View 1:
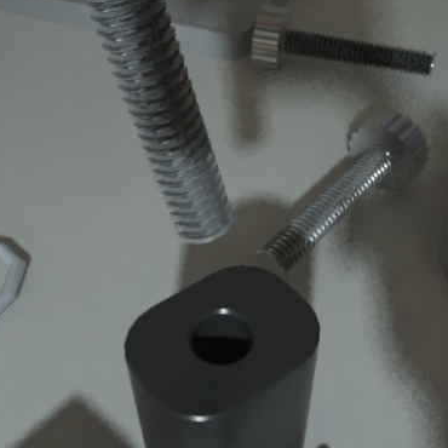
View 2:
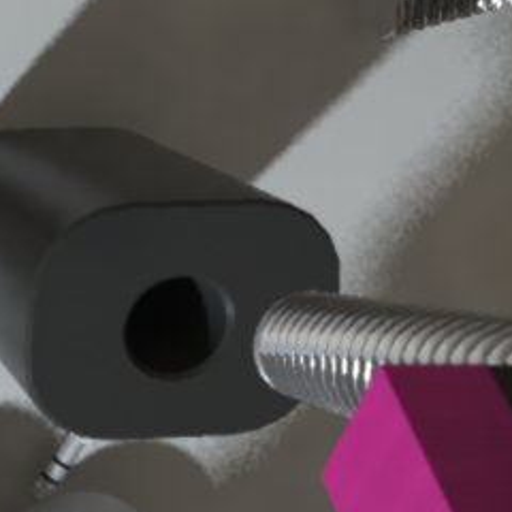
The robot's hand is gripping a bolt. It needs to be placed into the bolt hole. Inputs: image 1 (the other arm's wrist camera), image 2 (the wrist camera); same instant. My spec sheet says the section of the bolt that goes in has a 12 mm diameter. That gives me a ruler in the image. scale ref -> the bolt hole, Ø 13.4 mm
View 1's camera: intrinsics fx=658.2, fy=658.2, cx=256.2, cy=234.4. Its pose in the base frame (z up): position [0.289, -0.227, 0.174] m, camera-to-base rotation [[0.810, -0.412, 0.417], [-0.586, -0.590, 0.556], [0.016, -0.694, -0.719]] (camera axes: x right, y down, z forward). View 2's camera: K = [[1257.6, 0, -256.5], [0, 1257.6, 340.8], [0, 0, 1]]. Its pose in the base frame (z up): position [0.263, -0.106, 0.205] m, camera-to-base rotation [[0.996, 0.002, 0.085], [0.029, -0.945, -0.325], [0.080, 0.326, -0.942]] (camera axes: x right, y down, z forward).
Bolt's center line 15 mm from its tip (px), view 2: [370, 359]
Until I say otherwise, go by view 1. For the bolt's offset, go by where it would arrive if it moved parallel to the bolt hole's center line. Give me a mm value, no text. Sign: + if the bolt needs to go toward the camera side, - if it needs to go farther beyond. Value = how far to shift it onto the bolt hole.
6.9
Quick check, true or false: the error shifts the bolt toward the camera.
False
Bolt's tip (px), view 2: [306, 345]
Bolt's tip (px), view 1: [205, 225]
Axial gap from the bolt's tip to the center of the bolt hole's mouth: 27.3 mm
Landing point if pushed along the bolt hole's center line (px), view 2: [199, 274]
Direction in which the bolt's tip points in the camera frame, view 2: [0.04, -0.09, 1.00]
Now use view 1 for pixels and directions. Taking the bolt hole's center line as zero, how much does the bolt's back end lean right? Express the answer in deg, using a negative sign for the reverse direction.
-13
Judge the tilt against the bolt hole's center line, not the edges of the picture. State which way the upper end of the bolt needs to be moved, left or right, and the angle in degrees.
Right, 13 degrees
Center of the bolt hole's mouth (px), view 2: [179, 327]
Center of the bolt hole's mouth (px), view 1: [221, 336]
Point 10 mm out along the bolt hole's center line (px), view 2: [212, 353]
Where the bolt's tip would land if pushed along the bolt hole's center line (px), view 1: [210, 311]
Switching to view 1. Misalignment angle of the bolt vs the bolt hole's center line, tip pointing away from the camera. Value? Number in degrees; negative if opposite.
-8
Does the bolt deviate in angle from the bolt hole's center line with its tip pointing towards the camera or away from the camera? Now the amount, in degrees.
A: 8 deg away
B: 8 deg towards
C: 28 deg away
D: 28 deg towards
B
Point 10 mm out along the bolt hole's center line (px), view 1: [220, 307]
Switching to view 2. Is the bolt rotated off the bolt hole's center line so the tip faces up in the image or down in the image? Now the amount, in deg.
Down, 14 deg
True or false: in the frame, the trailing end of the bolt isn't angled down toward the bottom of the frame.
True
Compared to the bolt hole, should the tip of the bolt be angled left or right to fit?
Left.
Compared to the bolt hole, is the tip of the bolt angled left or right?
Right.
